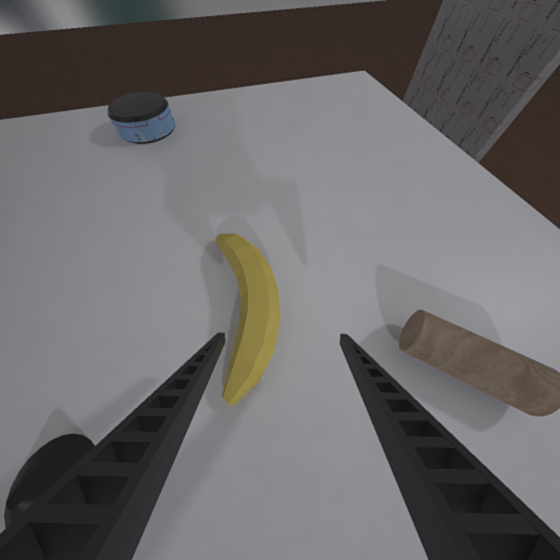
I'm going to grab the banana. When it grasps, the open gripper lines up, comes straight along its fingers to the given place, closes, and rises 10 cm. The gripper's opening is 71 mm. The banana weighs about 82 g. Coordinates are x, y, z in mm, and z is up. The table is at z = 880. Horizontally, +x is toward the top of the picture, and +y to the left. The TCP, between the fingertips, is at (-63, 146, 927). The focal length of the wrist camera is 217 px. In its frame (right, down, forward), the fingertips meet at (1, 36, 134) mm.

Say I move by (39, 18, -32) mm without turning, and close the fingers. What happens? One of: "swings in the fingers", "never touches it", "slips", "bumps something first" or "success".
success

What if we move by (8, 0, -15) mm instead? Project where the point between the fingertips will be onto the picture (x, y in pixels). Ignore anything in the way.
(282, 331)

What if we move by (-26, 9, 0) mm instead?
(266, 384)

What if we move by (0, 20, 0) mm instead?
(250, 338)

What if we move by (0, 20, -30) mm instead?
(255, 348)

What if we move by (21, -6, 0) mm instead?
(291, 307)

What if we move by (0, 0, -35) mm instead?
(282, 350)
